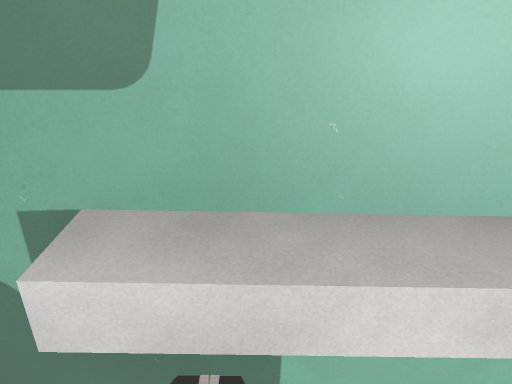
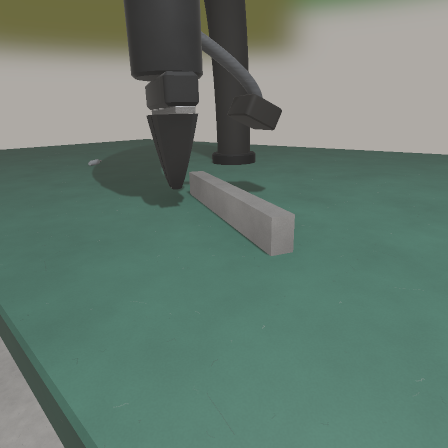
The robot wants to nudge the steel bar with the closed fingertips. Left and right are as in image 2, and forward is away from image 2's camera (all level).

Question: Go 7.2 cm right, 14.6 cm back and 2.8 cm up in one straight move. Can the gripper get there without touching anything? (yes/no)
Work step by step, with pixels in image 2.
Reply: Path of the gripper's tip: (175, 188) to (250, 189)
Height above the table: 1.5 cm to 4.4 cm
Nothing is in the way.
Answer: yes
